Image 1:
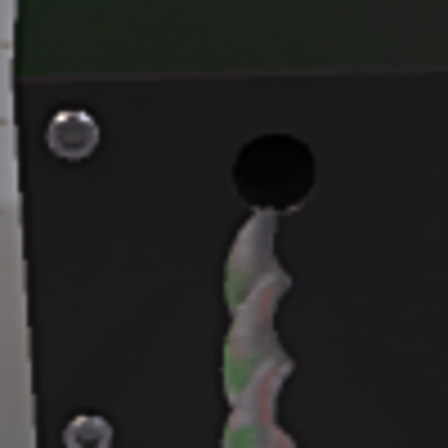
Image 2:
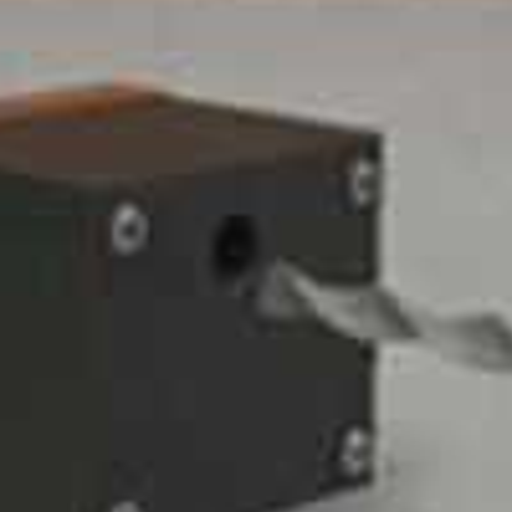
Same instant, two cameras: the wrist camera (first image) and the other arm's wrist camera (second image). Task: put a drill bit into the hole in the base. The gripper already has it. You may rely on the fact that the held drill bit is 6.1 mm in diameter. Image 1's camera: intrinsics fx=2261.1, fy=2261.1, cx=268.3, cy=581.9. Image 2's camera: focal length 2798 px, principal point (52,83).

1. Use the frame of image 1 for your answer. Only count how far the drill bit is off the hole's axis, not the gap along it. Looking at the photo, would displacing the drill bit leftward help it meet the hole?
No
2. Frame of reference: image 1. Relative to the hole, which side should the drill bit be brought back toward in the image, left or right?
Right
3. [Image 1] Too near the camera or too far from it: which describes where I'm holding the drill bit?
Too far from it.
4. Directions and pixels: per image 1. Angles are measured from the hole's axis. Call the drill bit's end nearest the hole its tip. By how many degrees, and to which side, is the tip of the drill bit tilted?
4° to the right
